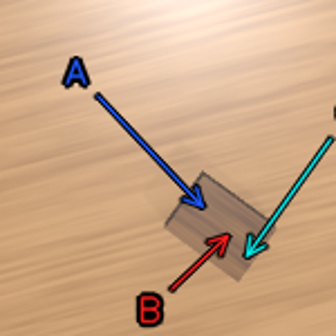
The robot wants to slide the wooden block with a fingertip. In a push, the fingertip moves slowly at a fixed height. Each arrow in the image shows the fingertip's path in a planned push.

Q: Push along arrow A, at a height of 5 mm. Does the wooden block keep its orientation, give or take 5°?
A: Yes
